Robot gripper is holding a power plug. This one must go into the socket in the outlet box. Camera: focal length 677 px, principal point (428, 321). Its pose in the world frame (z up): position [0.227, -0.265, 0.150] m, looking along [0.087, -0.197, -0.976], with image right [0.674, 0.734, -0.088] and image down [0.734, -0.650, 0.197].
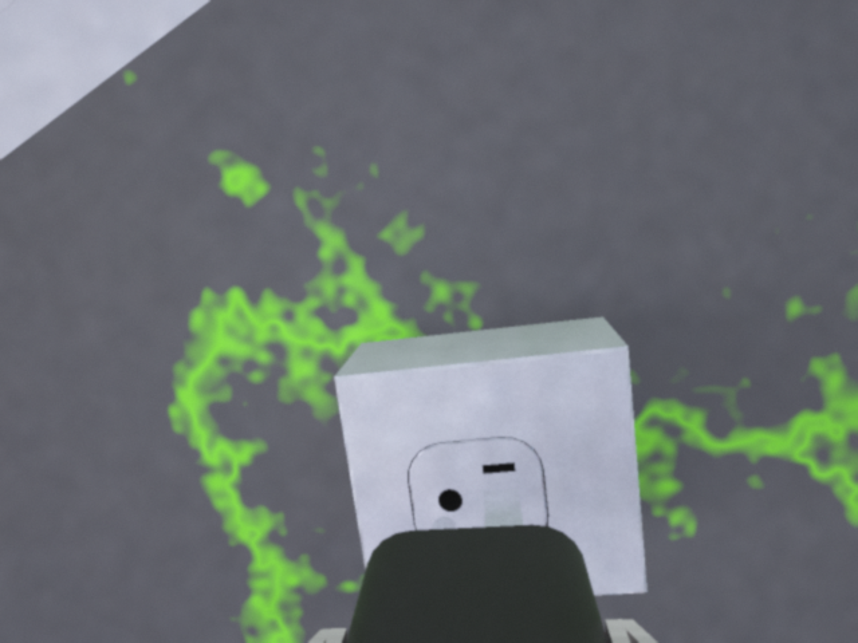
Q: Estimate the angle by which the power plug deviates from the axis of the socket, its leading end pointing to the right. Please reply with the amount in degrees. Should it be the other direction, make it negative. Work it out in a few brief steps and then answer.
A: Leading end at (475, 525)
30 mm back along its center line: (476, 631)
If it were straight, that would be at (471, 627)
The difference has a component of 5.0 px to the right
At about 6.98 px/mm, that's 5.0 / 6.98 = 0.7 mm
Its back end leans asin(0.7 / 30) = 1° that way, so its leading end points to the left
=> -1

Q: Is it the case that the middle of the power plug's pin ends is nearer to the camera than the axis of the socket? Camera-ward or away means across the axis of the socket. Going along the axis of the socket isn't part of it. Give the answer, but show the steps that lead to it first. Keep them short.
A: Leading end at (475, 525), socket at (477, 498)
Gap along the axis ≈ 16.6 mm
Pushed straight in, it lands at (477, 486)
Its miss has a component of 11.4 px nearer to the camera
Scale that way ≈ 4.4 px/mm
Offset = 11.4 / 4.4 = 2.6 mm
=> Yes

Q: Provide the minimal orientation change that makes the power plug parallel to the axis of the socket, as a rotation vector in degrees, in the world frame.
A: [0, -2, 0]

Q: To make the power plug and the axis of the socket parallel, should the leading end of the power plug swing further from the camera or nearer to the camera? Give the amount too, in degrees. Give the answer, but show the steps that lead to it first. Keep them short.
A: If it were straight, the power plug would be seen about 28° from end-on
It's seen about 29° from end-on
Its back end leans 29 - 28 = 1° further from the camera, so its leading end points nearer to the camera
=> Further, 1°

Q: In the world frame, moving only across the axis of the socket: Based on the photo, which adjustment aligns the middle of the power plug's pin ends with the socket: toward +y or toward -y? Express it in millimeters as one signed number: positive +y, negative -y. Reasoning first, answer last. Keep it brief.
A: Move to the right ≈ 0.2 mm, along [0.69, 0.72, 0.00]
Move further from the camera ≈ 2.6 mm, along [0.72, -0.69, 0.00]
y: 0.2 × 0.72 + 2.6 × -0.69 = -1.6 mm
=> -1.6

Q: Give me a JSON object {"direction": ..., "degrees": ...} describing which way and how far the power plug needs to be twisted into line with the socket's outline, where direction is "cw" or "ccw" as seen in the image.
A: {"direction": "ccw", "degrees": 2}

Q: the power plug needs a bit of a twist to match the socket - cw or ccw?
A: ccw

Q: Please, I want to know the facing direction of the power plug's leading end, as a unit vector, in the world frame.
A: [-0.03, -0.01, -1.00]

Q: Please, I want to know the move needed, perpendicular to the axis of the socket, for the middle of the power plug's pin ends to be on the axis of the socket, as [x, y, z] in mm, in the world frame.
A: [2.0, -1.7, 0.0]
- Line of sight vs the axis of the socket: 26°
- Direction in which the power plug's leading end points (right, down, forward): [0.06, -0.21, 0.97]
